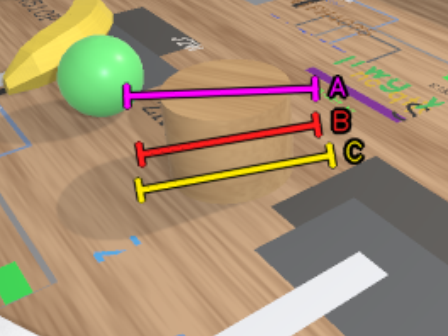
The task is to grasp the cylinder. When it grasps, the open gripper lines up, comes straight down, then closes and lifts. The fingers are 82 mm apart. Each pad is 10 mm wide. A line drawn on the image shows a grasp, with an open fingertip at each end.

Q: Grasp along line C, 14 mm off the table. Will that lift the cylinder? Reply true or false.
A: false
